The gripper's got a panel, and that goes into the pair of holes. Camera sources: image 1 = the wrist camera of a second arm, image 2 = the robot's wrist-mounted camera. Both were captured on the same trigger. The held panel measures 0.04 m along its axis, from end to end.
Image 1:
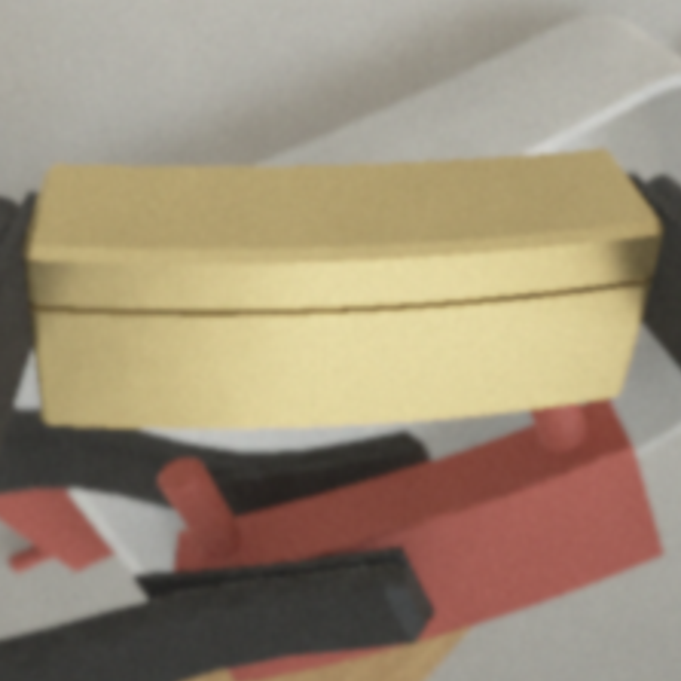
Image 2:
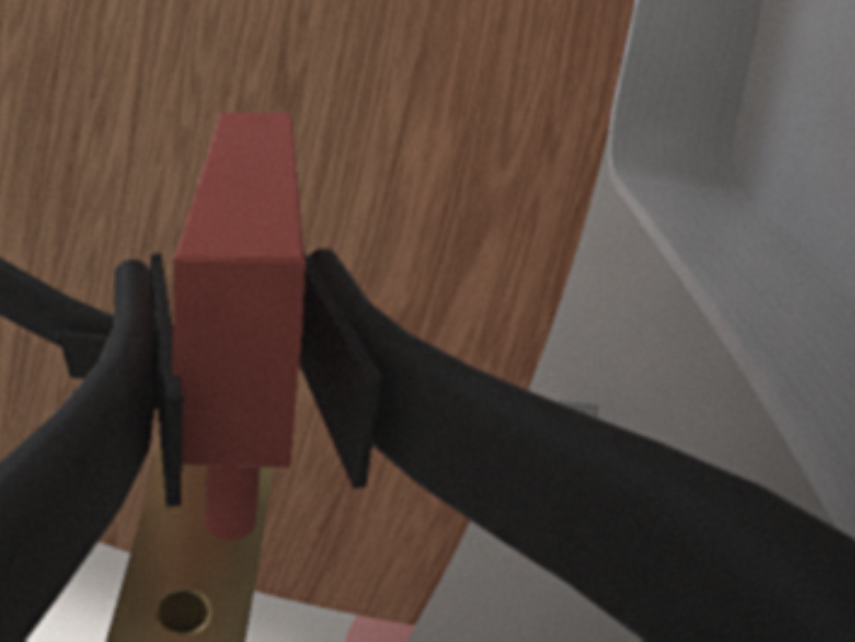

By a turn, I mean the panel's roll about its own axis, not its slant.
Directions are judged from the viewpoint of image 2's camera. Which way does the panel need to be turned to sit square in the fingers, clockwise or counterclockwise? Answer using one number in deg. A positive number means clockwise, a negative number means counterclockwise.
-11
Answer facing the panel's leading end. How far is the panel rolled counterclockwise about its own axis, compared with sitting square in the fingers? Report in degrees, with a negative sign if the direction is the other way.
11
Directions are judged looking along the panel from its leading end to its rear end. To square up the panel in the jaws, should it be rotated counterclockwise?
No
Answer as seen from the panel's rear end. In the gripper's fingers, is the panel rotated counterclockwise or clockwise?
Clockwise
